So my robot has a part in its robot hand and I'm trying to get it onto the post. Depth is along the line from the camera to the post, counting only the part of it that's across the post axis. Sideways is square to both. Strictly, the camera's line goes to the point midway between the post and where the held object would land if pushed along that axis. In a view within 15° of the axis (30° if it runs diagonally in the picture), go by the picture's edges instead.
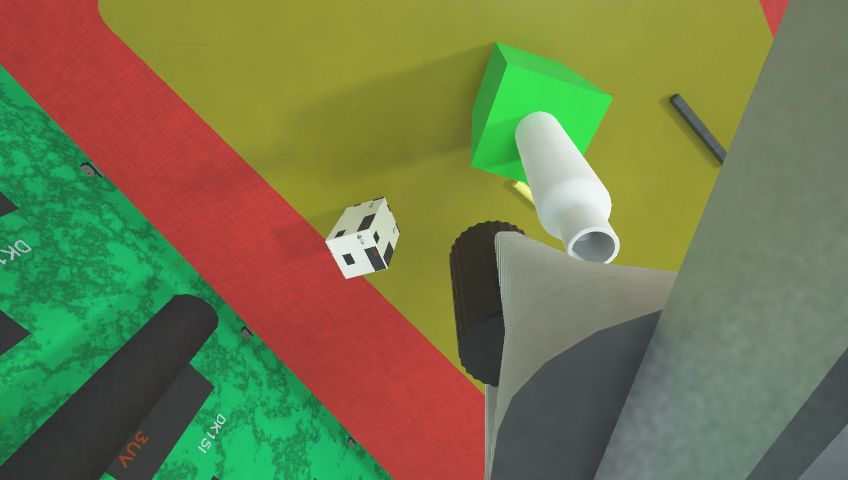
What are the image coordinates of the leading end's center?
(490, 257)
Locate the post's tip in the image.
(593, 249)
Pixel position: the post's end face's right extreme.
(619, 242)
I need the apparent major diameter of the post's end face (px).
53 px
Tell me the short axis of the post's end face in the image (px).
41 px
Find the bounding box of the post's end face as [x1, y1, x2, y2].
[567, 227, 619, 269]
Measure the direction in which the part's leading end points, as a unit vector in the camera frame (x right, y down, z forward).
[0.00, -0.51, 0.86]
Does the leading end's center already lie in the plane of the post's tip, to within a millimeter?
no
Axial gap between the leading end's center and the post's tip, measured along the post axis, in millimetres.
9.9 mm
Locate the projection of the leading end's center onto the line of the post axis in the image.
(605, 273)
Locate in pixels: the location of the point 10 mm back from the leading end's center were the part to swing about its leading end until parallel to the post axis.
(492, 285)
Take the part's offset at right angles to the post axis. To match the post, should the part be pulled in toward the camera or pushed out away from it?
Pushed out
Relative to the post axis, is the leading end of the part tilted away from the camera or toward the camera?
toward
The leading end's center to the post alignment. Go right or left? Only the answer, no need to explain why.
right
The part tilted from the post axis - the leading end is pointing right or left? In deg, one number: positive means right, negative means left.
-6
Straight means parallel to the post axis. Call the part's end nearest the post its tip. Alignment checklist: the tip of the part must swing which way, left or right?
right
